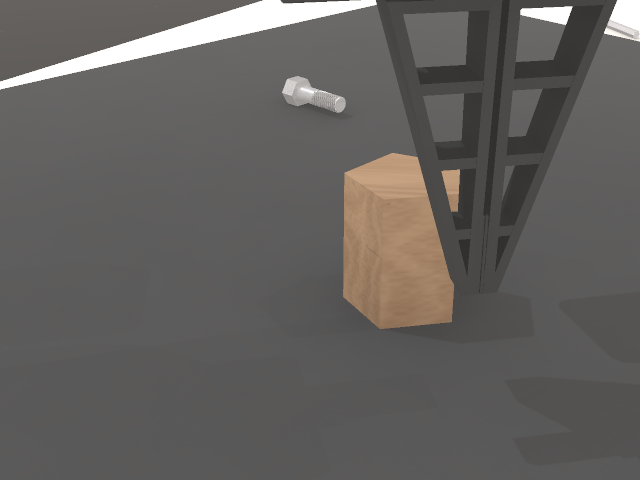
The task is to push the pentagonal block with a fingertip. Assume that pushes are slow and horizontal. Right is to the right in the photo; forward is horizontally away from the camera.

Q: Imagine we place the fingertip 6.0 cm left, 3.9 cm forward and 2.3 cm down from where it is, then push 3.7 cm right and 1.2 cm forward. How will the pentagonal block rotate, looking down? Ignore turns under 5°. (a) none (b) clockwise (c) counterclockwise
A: b
